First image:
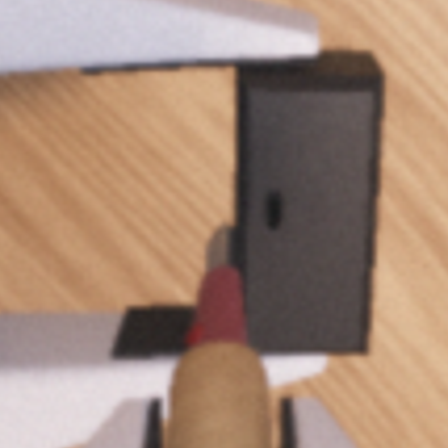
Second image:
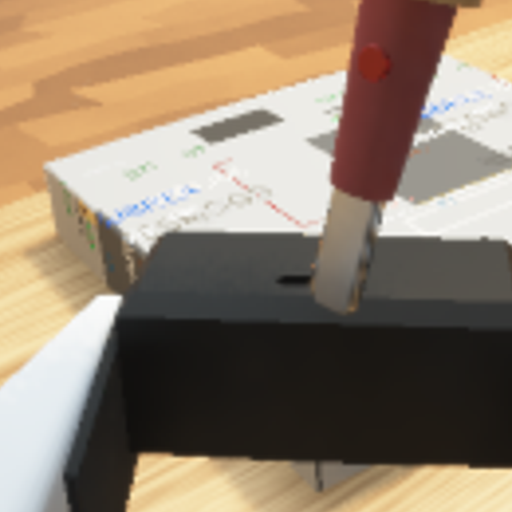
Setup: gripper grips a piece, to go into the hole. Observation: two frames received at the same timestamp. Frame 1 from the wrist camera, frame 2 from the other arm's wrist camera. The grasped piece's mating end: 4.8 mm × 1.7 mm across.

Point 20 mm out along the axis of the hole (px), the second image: x=303, y=59
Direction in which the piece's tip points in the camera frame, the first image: [-0.01, -0.66, 0.75]
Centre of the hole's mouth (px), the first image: x=273, y=209
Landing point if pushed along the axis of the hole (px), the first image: x=218, y=231
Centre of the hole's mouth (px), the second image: x=304, y=281
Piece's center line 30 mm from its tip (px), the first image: x=218, y=402
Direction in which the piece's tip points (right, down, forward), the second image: [-0.22, 0.89, 0.41]
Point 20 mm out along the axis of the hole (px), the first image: x=279, y=275

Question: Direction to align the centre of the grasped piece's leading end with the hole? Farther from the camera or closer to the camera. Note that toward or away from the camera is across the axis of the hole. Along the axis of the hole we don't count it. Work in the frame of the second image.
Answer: Farther
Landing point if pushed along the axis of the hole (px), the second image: x=331, y=314
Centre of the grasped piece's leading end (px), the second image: x=331, y=305

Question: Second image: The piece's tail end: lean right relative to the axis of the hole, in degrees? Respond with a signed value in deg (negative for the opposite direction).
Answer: 13

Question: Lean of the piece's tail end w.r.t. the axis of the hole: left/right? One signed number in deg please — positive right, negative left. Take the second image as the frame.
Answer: 13
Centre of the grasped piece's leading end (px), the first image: x=218, y=233

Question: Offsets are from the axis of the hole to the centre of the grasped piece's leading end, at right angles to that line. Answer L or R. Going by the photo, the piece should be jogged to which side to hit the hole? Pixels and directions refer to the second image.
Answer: L

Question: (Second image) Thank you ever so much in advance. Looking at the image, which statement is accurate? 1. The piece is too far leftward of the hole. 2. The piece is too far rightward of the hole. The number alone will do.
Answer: 2

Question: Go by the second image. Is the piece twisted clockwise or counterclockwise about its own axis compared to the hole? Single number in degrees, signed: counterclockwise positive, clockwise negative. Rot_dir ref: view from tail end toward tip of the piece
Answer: -31

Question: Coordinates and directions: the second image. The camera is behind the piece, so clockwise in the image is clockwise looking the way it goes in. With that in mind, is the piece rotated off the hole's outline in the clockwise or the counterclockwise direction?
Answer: It's rotated off in the clockwise direction.
